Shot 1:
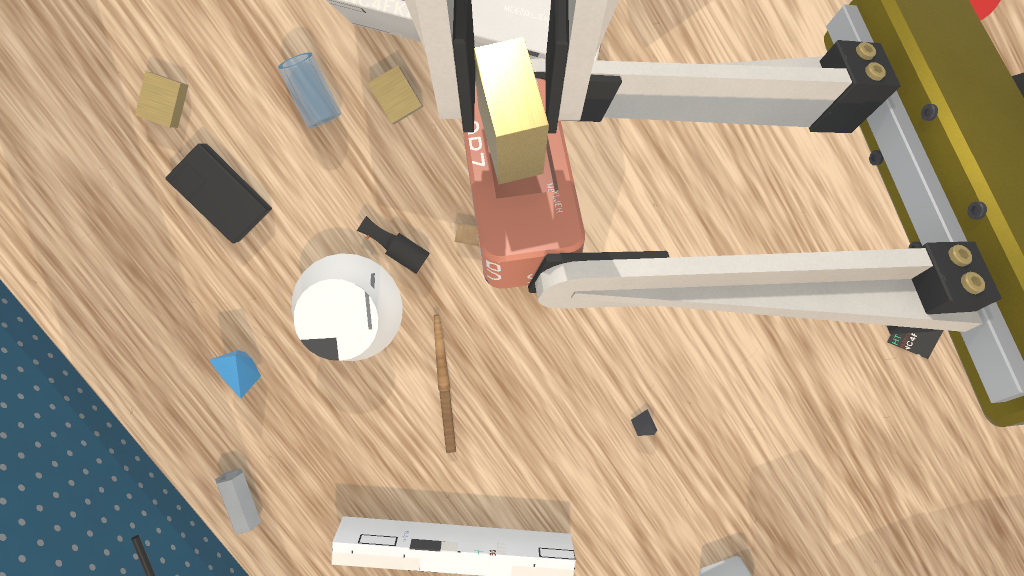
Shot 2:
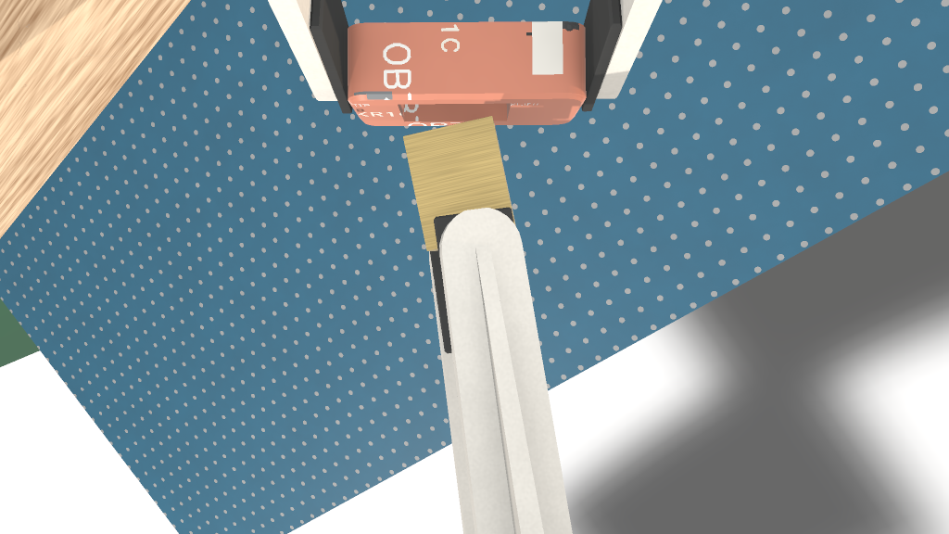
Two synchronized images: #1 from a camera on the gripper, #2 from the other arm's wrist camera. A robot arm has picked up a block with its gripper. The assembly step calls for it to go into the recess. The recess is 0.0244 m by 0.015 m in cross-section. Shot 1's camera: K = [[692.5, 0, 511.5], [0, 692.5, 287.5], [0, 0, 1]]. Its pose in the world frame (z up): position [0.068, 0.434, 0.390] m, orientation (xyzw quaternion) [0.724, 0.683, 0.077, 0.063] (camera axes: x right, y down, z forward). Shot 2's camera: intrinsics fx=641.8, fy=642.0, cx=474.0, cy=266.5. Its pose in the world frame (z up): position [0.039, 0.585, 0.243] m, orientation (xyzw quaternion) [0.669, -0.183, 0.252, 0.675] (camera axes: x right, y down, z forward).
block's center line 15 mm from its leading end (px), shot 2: [463, 194]
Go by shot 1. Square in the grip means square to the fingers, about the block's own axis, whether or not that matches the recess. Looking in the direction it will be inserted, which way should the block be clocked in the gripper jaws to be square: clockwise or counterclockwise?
Clockwise
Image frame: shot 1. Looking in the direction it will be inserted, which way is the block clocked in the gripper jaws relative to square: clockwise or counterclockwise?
Counterclockwise
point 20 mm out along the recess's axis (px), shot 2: [455, 201]
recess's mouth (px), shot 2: [454, 113]
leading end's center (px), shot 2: [450, 130]
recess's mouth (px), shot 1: [519, 152]
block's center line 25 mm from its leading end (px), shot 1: [510, 88]
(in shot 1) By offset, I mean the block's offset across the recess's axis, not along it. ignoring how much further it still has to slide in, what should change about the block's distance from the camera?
make it closer
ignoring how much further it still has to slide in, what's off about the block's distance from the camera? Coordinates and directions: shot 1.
it's too far
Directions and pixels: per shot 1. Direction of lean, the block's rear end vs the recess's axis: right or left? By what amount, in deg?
0 degrees
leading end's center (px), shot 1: [510, 140]
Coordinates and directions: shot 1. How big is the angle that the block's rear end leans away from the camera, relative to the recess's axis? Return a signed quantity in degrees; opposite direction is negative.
-11
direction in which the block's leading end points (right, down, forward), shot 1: [0.00, 0.22, 0.98]
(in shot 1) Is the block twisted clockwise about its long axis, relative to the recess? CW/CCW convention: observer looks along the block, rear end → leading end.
no
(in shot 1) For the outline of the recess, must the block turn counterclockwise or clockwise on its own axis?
clockwise
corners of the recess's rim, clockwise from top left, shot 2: [397, 104], [511, 103], [506, 120], [404, 121]
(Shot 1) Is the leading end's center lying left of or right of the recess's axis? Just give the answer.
left
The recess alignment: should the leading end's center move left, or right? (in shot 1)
right
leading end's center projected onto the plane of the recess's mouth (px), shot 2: [450, 115]
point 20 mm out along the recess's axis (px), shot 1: [519, 98]
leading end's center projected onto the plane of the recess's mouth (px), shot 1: [510, 149]
